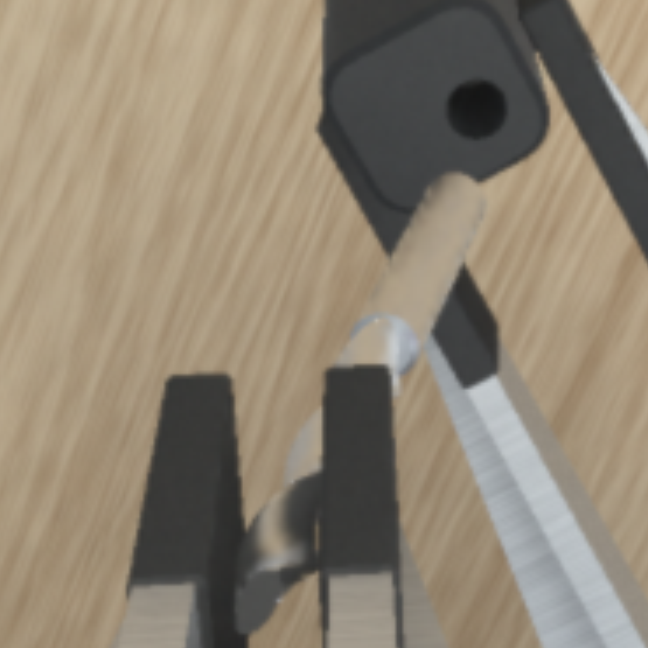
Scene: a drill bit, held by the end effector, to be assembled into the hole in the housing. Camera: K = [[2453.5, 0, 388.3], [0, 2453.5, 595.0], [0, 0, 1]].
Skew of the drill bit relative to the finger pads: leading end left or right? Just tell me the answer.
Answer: Right

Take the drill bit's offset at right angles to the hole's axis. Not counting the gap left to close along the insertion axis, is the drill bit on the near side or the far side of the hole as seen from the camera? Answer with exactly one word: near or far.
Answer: far

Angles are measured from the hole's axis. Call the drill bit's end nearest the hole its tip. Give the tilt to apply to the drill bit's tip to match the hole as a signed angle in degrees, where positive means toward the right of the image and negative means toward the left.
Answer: -13°

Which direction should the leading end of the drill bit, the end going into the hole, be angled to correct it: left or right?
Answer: left
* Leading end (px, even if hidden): x=456, y=200
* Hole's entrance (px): x=476, y=109
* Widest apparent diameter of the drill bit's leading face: 50 px
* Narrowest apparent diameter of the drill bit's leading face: 46 px
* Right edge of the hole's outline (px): x=507, y=104
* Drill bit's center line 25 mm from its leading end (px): x=406, y=302
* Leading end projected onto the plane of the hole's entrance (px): x=448, y=131
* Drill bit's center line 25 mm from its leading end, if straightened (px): x=468, y=294
